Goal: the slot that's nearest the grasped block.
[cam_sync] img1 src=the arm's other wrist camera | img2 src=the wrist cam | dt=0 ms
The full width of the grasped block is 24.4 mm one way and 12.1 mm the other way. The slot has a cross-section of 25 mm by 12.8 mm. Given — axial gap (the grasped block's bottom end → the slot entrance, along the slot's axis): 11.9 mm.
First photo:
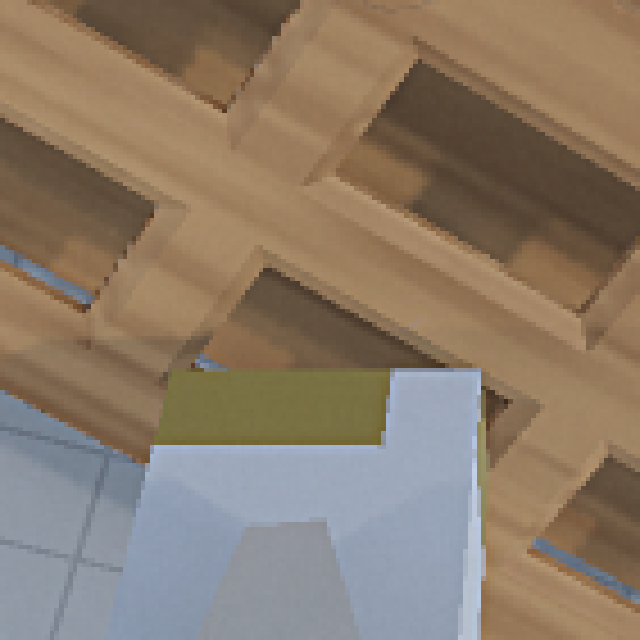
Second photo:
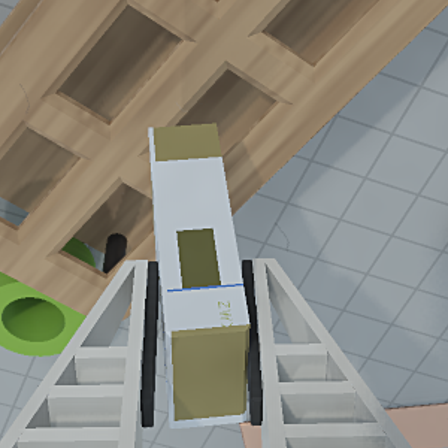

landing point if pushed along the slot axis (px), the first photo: (336, 340)
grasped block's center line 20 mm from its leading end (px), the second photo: (193, 254)
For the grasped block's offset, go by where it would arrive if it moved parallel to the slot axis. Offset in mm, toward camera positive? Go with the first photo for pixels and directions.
5.5 mm
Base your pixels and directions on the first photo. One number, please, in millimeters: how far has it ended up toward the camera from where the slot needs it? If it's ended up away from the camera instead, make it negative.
+5.5 mm
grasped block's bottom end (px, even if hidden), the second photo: (183, 172)
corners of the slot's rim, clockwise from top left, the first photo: (265, 273), (512, 410), (429, 510), (186, 379)
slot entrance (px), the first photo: (349, 395)
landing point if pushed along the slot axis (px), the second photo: (185, 134)
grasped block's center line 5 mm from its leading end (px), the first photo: (326, 464)
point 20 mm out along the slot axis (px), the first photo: (345, 541)
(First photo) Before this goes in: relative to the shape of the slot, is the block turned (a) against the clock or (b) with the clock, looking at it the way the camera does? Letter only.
a
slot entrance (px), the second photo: (214, 131)
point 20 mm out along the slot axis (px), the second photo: (212, 198)
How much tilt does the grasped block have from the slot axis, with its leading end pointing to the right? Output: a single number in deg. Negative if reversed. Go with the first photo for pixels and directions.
4
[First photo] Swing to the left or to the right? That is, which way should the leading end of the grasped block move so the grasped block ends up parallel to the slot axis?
left
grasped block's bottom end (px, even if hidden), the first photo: (333, 421)
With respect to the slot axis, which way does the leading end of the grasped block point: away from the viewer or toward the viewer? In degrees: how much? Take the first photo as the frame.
7 degrees toward
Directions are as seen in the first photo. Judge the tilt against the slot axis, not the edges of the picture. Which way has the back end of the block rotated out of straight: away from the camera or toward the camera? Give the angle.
Away from the camera, 7°
